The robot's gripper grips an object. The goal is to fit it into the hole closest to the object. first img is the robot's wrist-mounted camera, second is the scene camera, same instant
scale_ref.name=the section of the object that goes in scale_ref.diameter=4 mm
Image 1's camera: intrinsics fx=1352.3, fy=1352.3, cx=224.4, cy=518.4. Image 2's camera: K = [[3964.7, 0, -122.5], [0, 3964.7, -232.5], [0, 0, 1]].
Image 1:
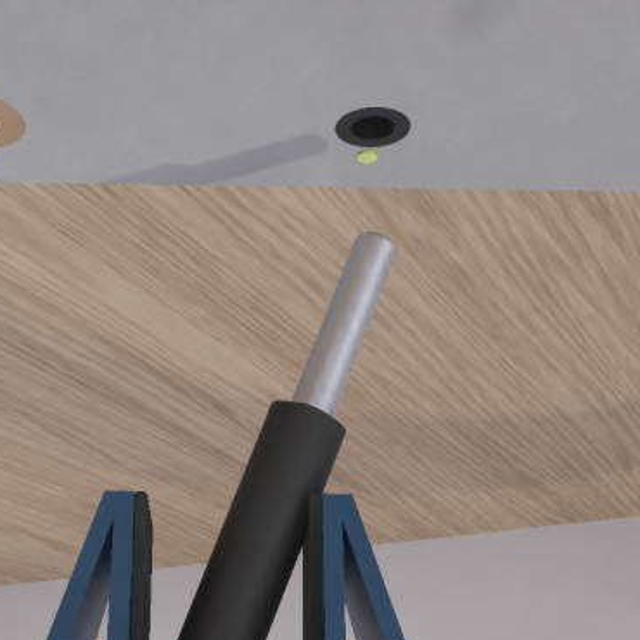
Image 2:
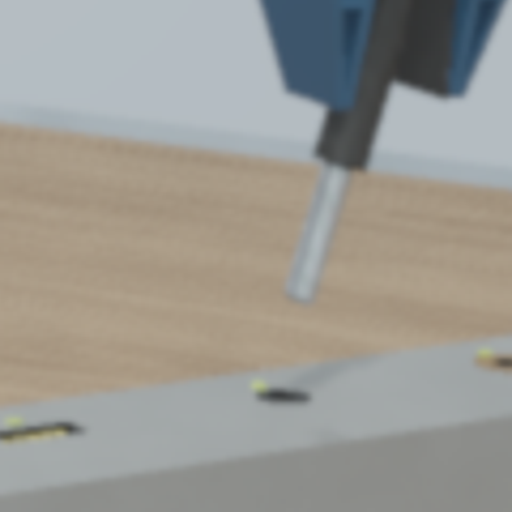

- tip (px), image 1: [378, 239]
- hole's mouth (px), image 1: [372, 127]
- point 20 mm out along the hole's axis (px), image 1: [375, 325]
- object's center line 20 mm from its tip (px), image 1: [300, 439]
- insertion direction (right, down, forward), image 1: [0.01, -0.97, 0.25]
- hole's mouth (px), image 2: [283, 396]
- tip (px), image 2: [297, 302]
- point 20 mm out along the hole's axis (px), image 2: [289, 240]
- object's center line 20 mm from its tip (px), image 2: [343, 148]
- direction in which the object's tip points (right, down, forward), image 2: [-0.30, 0.94, -0.13]
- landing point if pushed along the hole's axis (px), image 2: [293, 400]
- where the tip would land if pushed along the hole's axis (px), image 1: [376, 115]

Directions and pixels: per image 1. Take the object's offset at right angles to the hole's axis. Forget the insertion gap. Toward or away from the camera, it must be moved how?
Away from the camera

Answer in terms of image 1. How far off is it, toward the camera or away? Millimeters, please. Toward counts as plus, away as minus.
+2.2 mm

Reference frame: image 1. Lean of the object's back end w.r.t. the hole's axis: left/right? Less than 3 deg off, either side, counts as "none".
left

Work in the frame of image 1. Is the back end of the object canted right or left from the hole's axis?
left

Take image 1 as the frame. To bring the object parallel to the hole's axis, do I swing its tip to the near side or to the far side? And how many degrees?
0 deg

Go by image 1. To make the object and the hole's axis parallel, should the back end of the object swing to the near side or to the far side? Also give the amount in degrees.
0 deg

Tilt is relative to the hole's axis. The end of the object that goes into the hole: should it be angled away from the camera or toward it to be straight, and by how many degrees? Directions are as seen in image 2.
Away from the camera, 15°

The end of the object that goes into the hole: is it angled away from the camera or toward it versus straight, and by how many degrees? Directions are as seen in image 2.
Toward the camera, 15°
